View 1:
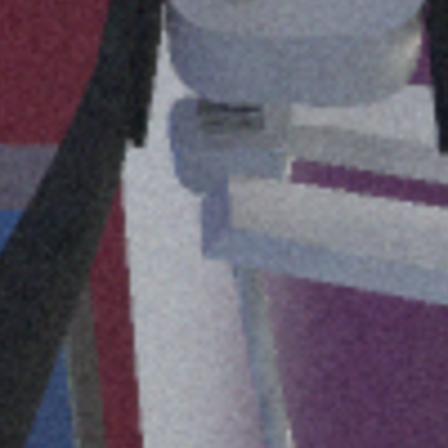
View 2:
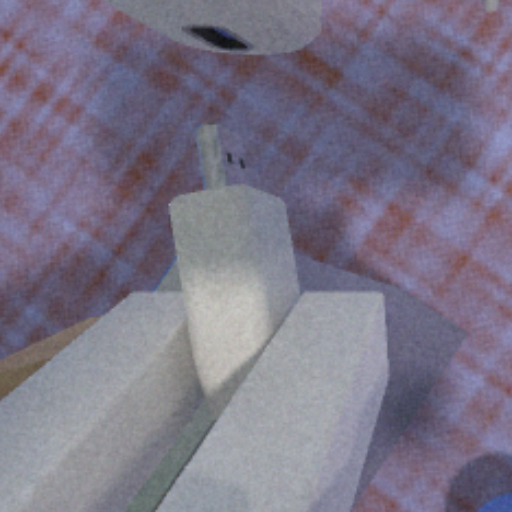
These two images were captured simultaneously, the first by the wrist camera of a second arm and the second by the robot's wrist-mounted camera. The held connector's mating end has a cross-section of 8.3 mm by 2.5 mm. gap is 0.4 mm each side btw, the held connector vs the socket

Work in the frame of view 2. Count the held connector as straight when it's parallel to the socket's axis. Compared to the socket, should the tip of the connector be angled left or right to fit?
Right.
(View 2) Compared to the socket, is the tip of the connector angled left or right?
Left.
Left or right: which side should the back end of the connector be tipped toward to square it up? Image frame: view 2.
Left
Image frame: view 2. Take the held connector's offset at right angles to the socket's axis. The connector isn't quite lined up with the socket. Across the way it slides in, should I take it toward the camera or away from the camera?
toward
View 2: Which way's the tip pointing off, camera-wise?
Away from the camera.
